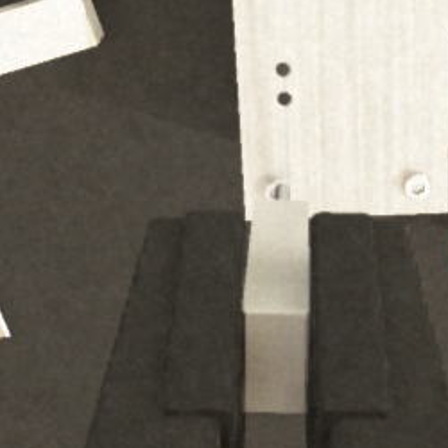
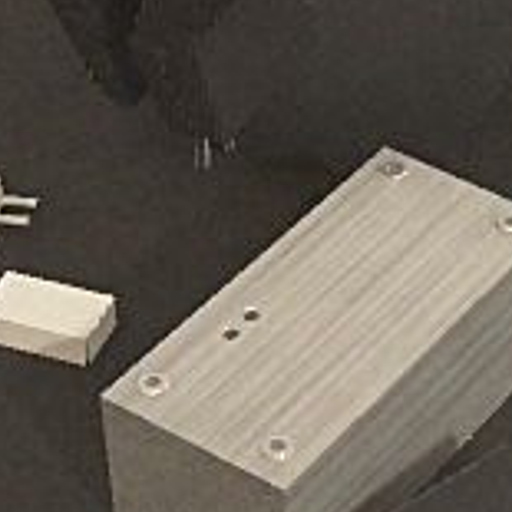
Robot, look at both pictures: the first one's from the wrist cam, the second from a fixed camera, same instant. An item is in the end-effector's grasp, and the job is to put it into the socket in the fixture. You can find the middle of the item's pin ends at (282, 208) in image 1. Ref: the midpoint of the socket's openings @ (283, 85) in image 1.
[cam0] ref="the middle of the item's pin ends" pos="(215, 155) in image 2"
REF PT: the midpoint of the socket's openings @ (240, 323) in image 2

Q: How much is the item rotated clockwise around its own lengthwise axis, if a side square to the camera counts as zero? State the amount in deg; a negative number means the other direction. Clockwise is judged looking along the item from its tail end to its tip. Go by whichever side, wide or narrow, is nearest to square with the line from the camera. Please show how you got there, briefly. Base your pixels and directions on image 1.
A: Across its tip, its midline runs from (274, 208) to (289, 208)
Square to the camera, that would run from (274, 208) to (289, 209)
So it's rolled about 2° counterclockwise
Answer: -2
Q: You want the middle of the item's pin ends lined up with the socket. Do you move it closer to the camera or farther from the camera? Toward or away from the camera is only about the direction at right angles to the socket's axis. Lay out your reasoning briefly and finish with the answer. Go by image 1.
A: Image 1: tip at (282, 208), socket at (283, 85)
Image 2: tip at (215, 155), socket at (240, 323)
Let g be the gap along the axis, d the offset away from image 1's camera, and s the offset to the right in image 1
s ≈ -0.1 mm
In image 1 it looks 15.2 mm out along the axis: 0.36 g + 0.93 d = 15.2
In image 2 it looks 24.5 mm out along the axis: 0.74 g - 0.49 d - 0.47 s = 24.5
Solving: g = 34.9 mm, d = 2.8 mm
Answer: Closer
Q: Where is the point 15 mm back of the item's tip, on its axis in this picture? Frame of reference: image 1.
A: (278, 280)
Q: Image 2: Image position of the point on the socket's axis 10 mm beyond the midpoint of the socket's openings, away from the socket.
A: (237, 274)
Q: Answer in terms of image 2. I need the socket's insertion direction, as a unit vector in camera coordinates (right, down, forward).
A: [-0.03, 0.79, 0.61]
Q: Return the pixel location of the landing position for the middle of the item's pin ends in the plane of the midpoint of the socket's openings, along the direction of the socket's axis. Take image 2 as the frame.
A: (229, 332)
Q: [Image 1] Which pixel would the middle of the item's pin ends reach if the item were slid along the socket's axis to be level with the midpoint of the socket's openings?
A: (282, 100)
